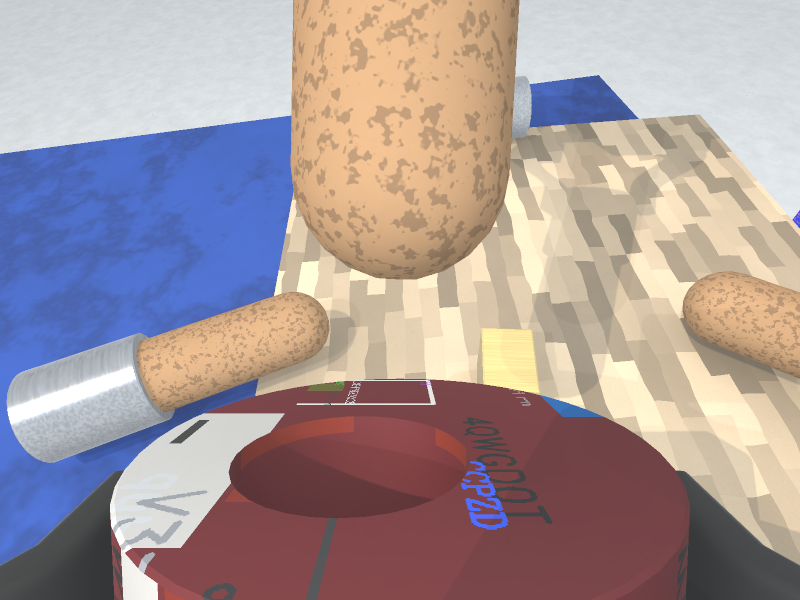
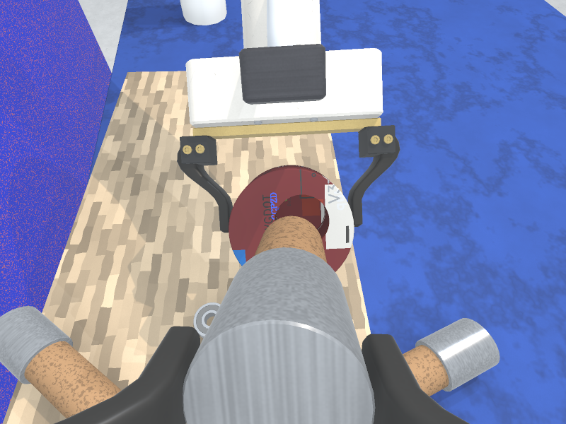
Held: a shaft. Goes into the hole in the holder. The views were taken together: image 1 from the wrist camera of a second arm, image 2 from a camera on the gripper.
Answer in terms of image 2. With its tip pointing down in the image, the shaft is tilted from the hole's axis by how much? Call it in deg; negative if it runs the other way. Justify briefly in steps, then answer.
Tip at (292, 238)
50 mm back along its center line: (289, 273)
If it were straight, that would be at (293, 274)
The difference has a component of 1.3 px up in the image
At about 2.32 px/mm, that's 1.3 / 2.32 = 0.6 mm
Its rear end leans asin(0.6 / 50) = 1° that way, so its tip points down in the image
Answer: +1

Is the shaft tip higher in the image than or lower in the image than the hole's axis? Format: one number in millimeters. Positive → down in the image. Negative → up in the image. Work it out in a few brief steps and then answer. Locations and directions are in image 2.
Tip at (292, 238), hole at (301, 221)
Gap along the axis ≈ 26.1 mm
Pushed straight in, it lands at (291, 226)
Its miss has a component of 4.5 px down in the image
Scale that way ≈ 1.53 px/mm
Offset = 4.5 / 1.53 = 2.9 mm
Answer: +2.9

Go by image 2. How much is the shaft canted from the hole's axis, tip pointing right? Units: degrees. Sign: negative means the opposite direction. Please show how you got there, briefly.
Tip at (292, 238)
50 mm back along its center line: (289, 273)
If it were straight, that would be at (293, 274)
The difference has a component of 4.7 px left
At about 2.48 px/mm, that's 4.7 / 2.48 = 1.9 mm
Its rear end leans asin(1.9 / 50) = 2° that way, so its tip points right
Answer: +2
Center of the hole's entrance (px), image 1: (352, 454)
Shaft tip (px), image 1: (396, 278)
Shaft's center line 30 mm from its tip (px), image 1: (403, 70)
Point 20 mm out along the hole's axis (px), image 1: (351, 321)
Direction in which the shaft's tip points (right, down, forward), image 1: [-0.04, 1.00, 0.09]
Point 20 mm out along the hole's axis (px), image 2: (303, 230)
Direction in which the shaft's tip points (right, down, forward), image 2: [0.05, -0.20, 0.98]
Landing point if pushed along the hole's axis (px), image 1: (396, 447)
